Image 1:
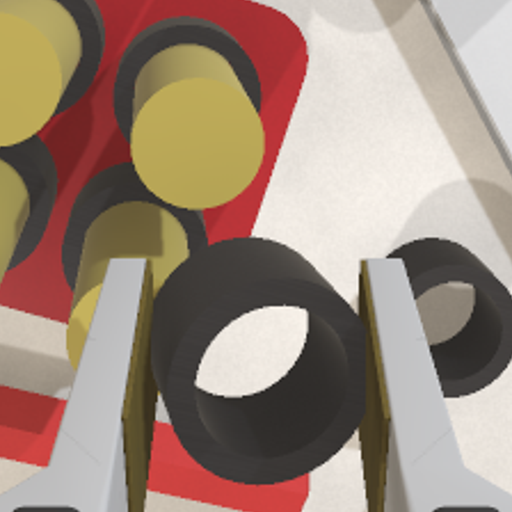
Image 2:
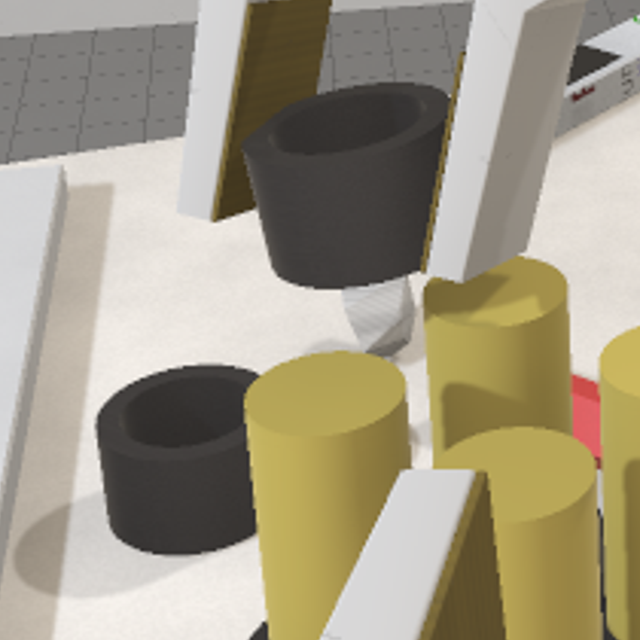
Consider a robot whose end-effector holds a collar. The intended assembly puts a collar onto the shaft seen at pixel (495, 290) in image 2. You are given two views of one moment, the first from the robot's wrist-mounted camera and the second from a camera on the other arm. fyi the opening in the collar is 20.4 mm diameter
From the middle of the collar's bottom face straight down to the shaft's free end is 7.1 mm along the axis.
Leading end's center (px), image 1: (240, 329)
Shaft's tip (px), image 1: (132, 338)
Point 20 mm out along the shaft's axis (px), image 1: (130, 398)
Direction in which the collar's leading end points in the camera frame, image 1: [-0.25, -0.12, 0.96]
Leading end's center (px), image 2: (375, 242)
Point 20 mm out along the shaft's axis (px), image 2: (488, 161)
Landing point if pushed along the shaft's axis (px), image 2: (378, 287)
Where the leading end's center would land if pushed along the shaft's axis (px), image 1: (236, 311)
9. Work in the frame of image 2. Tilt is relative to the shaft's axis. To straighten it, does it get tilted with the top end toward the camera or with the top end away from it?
Top toward
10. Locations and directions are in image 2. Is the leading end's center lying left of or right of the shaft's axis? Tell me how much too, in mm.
Left, 15.7 mm
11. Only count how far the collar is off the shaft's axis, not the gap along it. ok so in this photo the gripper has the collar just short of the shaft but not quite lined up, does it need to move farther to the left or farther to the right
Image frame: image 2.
farther to the right
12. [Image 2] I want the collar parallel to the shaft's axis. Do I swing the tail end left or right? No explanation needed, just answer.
Right
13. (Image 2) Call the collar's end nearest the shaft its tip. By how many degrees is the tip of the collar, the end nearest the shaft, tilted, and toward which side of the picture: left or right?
8° to the right
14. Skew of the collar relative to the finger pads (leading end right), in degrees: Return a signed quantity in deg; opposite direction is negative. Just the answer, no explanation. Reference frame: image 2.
15
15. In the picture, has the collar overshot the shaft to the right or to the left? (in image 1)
It has overshot to the right.
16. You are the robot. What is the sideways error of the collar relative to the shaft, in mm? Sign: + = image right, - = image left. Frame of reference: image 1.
+15.9 mm
